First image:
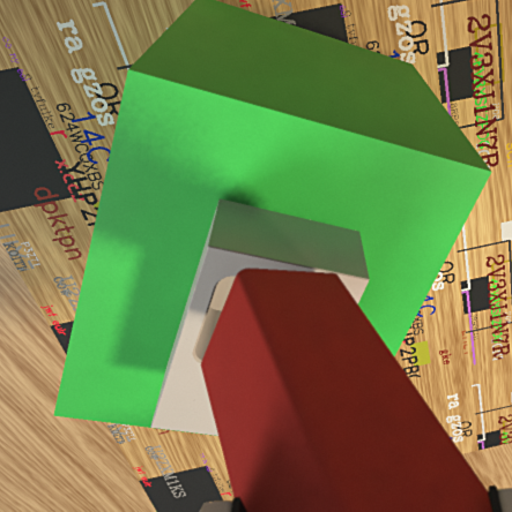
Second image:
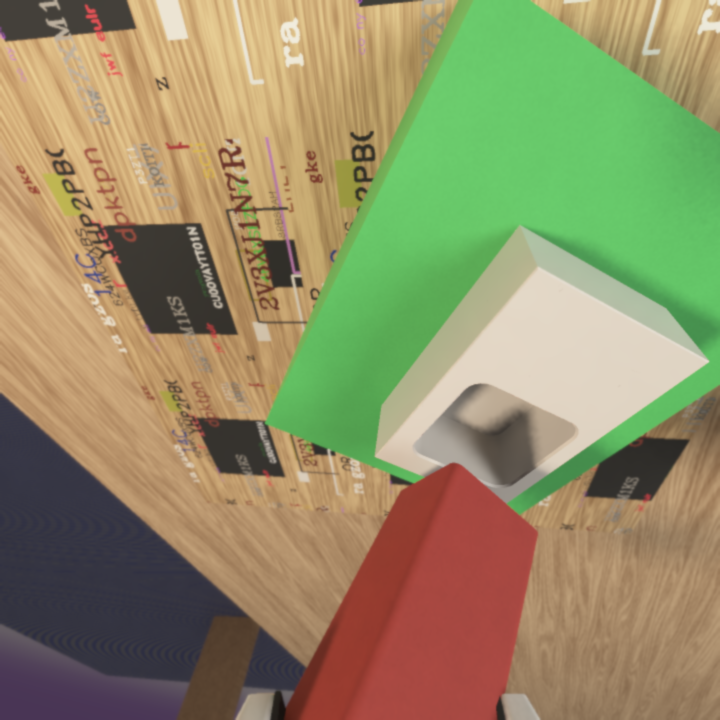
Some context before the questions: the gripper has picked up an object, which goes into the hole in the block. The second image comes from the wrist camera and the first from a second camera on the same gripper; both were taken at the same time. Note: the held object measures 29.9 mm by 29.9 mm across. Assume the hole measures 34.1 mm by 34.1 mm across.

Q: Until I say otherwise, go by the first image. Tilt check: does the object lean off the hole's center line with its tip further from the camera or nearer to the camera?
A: Further
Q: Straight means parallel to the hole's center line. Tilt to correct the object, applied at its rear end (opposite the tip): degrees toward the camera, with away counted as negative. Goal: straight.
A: -3°
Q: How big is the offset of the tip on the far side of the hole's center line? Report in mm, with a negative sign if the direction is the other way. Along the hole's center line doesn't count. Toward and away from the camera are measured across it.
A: -17
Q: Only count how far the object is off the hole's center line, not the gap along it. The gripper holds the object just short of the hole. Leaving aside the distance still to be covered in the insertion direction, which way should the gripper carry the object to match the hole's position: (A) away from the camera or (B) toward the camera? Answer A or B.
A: A
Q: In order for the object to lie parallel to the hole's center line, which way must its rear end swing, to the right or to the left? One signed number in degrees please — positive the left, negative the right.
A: 21
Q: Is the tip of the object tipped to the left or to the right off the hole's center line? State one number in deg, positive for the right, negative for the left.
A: -21
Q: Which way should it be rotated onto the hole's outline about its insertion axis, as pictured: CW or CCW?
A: CCW
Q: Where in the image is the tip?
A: [272, 320]
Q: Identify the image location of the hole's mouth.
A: [262, 330]
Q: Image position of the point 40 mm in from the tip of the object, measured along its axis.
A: [341, 468]
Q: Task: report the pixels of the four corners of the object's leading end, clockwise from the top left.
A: [239, 267], [341, 273], [301, 365], [197, 371]
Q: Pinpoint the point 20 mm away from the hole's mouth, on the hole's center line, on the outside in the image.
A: [258, 393]
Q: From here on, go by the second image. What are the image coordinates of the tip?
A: [463, 511]
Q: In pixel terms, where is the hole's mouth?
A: [491, 441]
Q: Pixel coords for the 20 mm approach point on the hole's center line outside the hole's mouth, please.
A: [499, 505]
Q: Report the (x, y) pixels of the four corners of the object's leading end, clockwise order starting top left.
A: [397, 492], [456, 459], [542, 535], [469, 555]
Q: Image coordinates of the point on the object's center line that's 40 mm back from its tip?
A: [407, 660]
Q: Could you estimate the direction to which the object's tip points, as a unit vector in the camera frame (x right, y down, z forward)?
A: [0.46, -0.54, 0.70]
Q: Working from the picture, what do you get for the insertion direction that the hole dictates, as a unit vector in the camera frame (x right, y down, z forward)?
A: [0.12, -0.63, 0.77]
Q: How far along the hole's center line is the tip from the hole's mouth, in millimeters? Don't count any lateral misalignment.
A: 13 mm
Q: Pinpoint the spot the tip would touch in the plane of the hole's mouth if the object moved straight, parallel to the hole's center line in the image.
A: [460, 474]
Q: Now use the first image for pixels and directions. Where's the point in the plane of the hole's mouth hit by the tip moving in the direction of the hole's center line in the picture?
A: [274, 284]
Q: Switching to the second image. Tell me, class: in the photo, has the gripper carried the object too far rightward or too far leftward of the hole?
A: It has carried it too far leftward.
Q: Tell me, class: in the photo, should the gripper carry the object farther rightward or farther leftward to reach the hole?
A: It should carry it farther rightward.
